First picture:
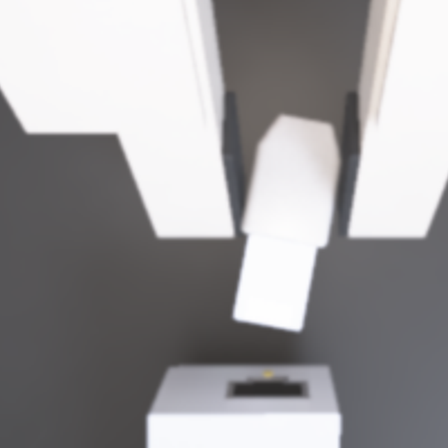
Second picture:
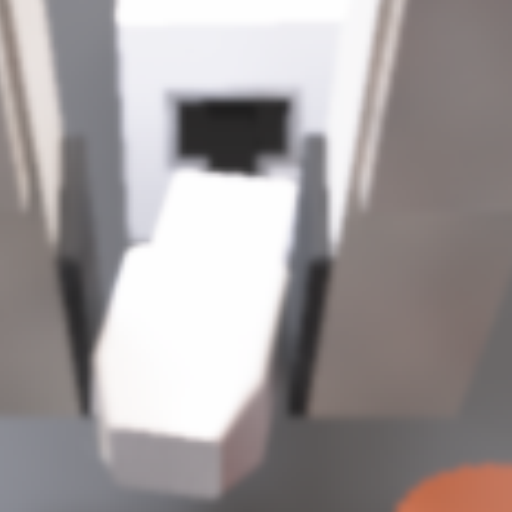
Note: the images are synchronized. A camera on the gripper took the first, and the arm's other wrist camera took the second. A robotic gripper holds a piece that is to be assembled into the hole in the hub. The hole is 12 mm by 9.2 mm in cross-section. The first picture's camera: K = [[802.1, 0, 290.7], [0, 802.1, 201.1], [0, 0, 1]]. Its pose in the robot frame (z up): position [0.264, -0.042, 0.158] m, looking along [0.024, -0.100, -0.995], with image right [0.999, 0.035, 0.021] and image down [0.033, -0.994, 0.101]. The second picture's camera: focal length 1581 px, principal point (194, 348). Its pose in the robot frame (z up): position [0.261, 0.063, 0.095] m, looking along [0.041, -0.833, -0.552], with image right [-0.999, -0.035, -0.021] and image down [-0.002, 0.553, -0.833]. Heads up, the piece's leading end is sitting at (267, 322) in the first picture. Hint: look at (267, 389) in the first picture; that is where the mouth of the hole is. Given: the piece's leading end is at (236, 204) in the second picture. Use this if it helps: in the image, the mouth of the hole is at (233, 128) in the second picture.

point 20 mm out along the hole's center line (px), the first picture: (267, 277)
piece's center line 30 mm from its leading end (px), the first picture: (298, 157)
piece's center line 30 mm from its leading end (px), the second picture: (178, 410)
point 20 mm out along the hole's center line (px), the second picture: (237, 219)
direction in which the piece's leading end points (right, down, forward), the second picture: [0.18, -0.67, 0.72]
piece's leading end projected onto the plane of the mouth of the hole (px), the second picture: (233, 154)
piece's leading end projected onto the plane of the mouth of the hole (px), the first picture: (267, 383)
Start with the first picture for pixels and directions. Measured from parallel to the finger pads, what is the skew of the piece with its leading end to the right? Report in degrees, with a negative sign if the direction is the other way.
-11
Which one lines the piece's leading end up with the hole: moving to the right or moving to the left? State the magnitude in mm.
0.0 mm
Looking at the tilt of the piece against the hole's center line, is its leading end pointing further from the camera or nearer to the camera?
nearer
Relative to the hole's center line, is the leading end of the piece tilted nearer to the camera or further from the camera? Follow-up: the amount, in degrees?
nearer, 9 deg
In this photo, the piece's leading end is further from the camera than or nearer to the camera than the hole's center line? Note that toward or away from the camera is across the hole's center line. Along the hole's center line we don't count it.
further
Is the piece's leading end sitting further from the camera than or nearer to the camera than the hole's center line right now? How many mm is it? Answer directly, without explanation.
further, 3.1 mm
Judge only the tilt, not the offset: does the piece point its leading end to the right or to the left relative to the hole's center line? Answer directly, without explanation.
left
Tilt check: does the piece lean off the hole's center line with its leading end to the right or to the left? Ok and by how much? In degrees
left, 11 deg
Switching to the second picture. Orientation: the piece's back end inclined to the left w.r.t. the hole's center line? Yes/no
yes
